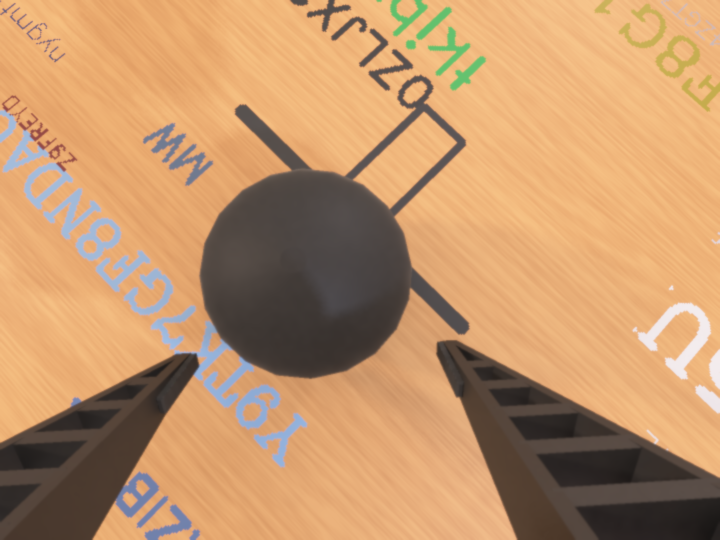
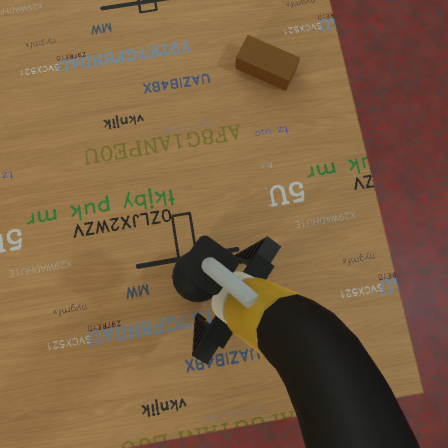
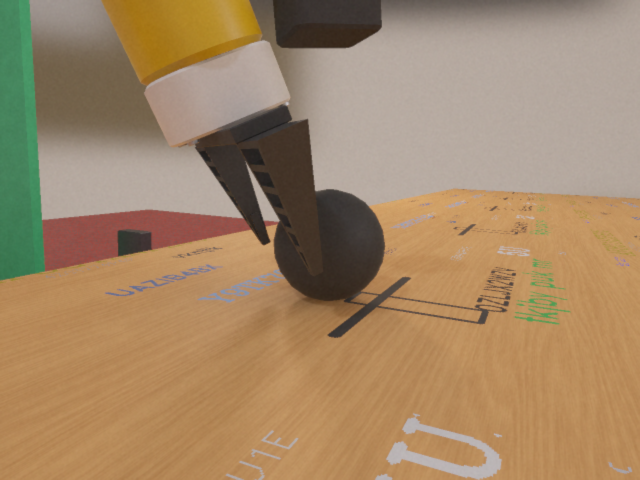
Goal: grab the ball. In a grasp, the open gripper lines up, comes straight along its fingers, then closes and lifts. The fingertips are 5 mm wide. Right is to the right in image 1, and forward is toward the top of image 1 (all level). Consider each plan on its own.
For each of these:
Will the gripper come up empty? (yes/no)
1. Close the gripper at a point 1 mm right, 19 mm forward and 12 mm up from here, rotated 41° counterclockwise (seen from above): no
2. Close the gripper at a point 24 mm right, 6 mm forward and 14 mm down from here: yes
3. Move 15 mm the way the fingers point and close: yes
